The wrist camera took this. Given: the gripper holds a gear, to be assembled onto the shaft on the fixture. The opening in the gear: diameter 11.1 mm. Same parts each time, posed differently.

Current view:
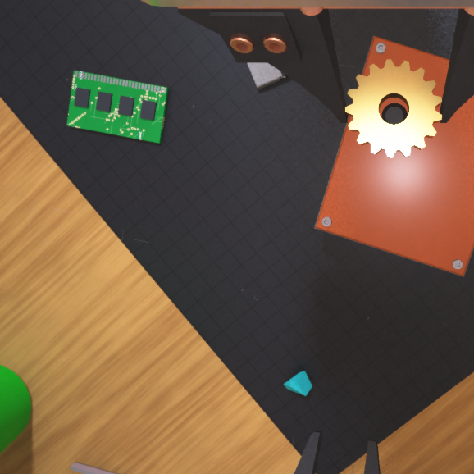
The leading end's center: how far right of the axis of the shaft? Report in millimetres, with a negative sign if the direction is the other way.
0.1
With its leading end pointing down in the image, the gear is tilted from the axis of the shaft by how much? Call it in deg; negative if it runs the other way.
0
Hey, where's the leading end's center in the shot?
(393, 112)
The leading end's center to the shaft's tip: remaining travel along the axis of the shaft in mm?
Unclear when looking along the axis: probably 2 to 19 mm. A side view would settle it.

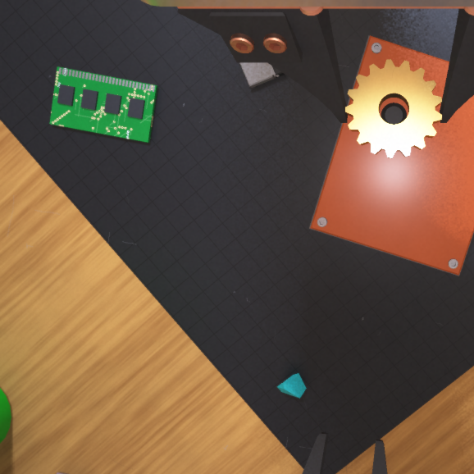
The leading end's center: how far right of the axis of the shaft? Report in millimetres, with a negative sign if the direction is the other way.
0.0
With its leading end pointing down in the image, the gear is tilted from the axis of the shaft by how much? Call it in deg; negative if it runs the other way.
0
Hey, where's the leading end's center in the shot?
(393, 112)
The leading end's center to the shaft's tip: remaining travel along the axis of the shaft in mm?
Unclear when looking along the axis: probably 2 to 19 mm. A side view would settle it.

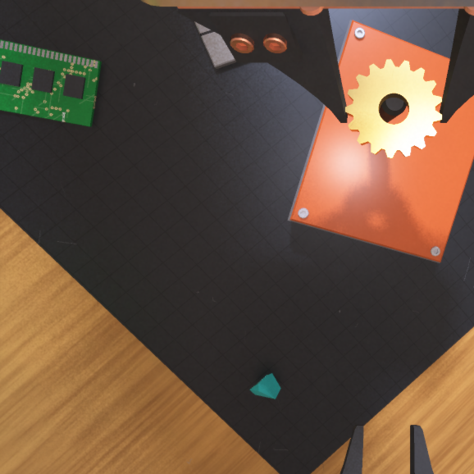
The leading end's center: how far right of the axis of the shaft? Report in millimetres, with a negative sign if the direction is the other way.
-1.5
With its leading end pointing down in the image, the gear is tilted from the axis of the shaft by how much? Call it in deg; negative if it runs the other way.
1
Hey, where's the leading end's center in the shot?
(393, 112)
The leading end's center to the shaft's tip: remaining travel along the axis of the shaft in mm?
Unclear when looking along the axis: probably 1 to 17 mm. A side view would settle it.

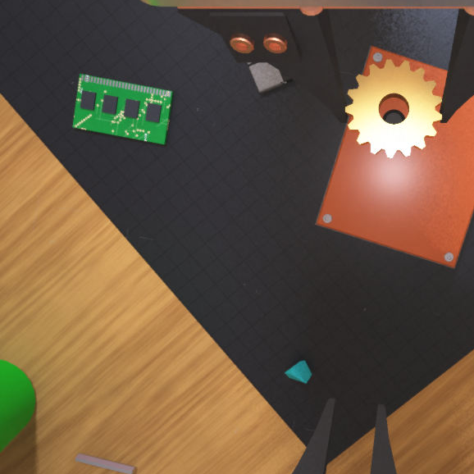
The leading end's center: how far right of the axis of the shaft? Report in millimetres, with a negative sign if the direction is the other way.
0.0
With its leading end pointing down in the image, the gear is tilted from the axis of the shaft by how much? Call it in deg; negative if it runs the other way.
0
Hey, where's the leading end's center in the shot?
(393, 112)
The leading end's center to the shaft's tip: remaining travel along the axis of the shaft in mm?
Unclear when looking along the axis: probably 18 to 36 mm. A side view would settle it.

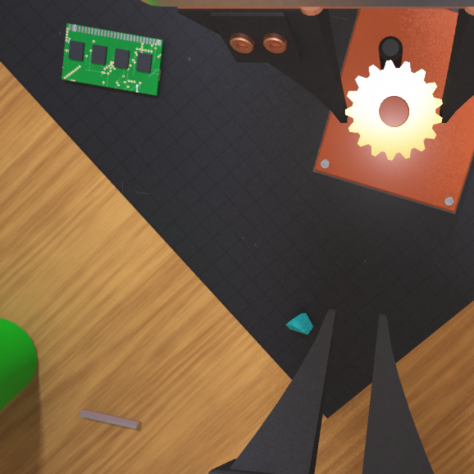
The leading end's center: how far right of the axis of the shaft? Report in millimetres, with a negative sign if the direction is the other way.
1.2
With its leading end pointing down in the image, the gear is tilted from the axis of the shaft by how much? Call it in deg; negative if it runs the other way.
-6
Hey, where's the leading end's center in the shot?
(393, 111)
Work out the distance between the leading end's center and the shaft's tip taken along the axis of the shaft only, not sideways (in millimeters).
21.8 mm

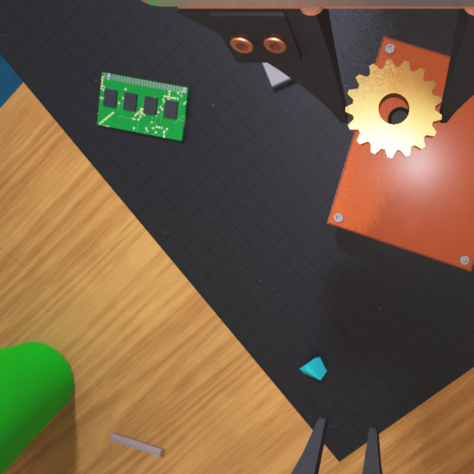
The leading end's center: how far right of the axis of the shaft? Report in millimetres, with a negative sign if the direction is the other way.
-1.4
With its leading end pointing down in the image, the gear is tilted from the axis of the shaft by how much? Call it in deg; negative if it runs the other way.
2
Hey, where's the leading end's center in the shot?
(393, 112)
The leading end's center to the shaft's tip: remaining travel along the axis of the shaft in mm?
Unclear when looking along the axis: probably 8 to 25 mm. A side view would settle it.

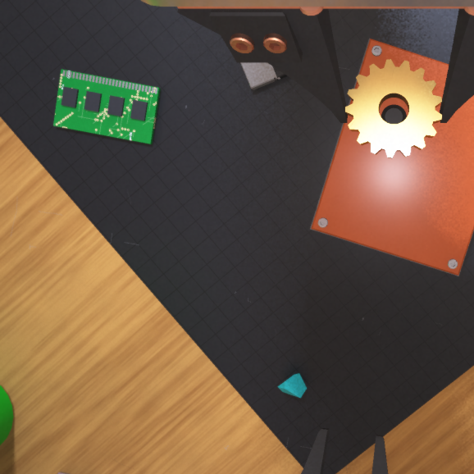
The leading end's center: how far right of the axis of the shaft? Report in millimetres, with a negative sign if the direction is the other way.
0.0
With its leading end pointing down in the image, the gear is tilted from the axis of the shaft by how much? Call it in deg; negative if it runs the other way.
0
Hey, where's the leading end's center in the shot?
(393, 112)
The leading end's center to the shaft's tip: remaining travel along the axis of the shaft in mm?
Unclear when looking along the axis: probably 5 to 21 mm. A side view would settle it.
